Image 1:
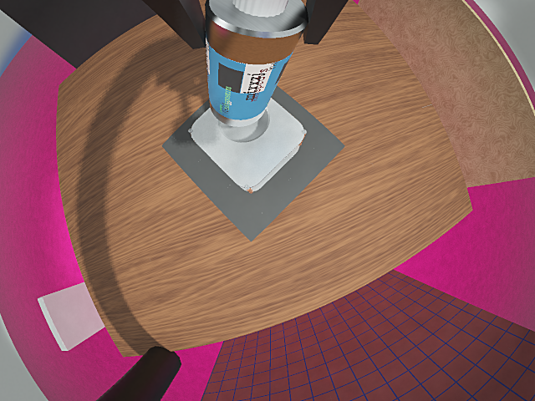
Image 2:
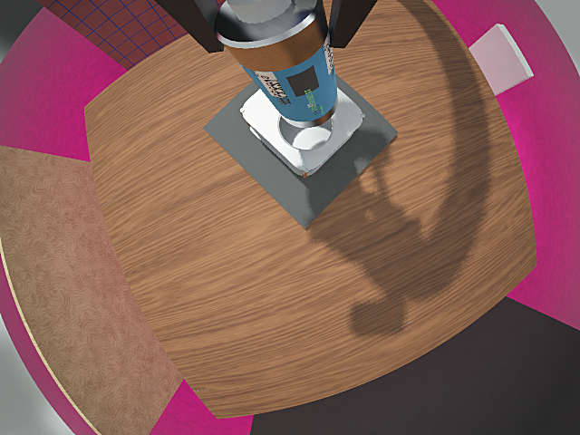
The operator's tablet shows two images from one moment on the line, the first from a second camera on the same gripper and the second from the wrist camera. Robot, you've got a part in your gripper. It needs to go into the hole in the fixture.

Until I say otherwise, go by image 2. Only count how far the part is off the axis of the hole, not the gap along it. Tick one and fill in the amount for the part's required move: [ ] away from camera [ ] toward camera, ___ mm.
Toward camera, 5 mm
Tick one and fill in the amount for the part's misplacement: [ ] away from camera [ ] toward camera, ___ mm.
Away from camera, 5 mm
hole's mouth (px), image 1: (243, 118)
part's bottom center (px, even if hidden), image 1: (237, 102)
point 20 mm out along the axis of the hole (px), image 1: (241, 110)
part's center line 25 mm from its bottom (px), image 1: (240, 88)
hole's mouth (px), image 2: (305, 123)
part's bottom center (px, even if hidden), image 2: (307, 101)
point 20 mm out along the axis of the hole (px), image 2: (306, 116)
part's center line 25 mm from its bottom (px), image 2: (302, 87)
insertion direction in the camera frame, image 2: [0.02, -0.05, 1.00]
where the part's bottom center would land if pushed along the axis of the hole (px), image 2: (305, 119)
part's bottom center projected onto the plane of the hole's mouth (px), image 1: (243, 121)
